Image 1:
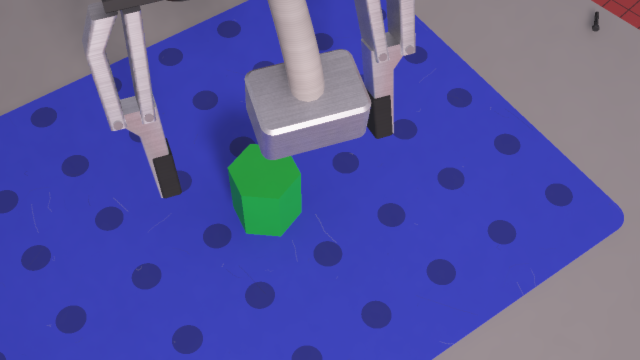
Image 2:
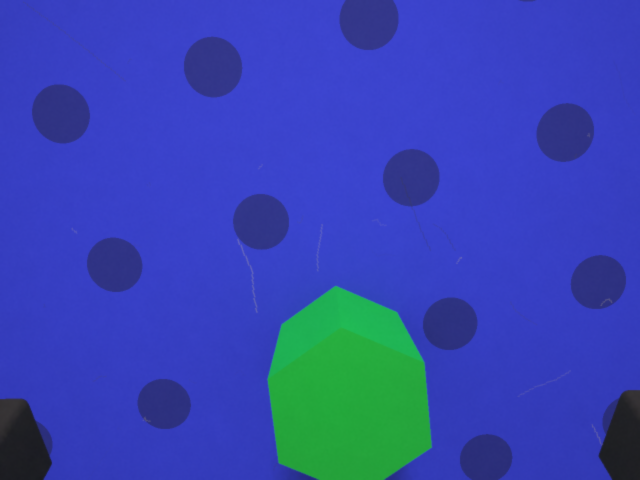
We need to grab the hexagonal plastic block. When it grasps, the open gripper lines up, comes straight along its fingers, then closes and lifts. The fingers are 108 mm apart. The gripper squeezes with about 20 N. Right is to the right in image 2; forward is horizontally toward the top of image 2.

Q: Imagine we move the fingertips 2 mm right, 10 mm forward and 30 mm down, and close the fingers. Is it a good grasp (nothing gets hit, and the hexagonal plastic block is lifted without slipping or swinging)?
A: Yes.

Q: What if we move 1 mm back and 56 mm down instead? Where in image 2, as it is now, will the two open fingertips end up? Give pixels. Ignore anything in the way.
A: [145, 337] and [500, 332]

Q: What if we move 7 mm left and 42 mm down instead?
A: [100, 353] and [493, 347]

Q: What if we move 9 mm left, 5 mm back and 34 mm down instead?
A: [82, 383] and [498, 377]

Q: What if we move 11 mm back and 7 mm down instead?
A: [65, 462] and [583, 455]
